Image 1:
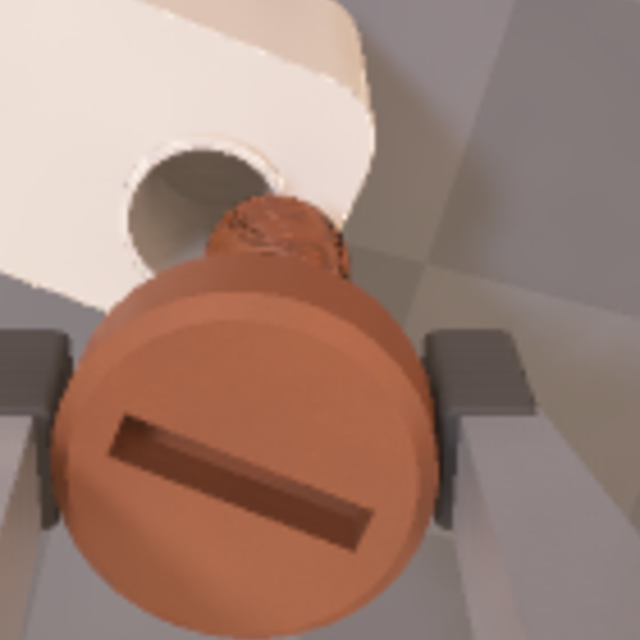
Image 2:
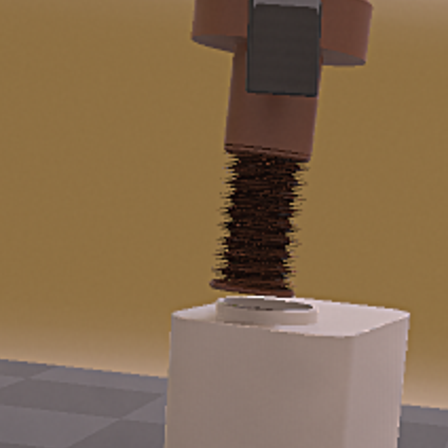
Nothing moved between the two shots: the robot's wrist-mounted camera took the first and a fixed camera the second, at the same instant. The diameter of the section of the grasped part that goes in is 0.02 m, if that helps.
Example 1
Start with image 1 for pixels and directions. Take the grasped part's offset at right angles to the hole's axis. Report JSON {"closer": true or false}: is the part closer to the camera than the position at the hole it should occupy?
{"closer": false}
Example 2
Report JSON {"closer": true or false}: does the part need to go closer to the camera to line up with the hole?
{"closer": true}
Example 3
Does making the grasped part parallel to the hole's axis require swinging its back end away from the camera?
Yes
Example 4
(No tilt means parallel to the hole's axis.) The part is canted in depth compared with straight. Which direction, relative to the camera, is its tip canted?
Away from the camera
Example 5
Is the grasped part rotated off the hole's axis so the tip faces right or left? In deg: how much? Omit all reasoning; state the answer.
3° right
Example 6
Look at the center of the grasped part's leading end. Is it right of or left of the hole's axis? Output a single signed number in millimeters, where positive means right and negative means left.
10.3
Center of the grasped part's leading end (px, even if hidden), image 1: [277, 261]
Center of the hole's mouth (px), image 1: [204, 222]
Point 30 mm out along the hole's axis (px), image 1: [191, 310]
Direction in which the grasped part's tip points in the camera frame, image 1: [0.07, -0.39, 0.92]
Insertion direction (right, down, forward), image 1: [0.03, -0.43, 0.90]
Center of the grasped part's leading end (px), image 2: [251, 292]
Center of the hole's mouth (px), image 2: [267, 303]
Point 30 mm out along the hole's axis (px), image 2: [277, 170]
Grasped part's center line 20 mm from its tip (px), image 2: [262, 201]
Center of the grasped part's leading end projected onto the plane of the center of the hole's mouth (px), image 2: [250, 307]
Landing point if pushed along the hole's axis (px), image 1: [277, 252]
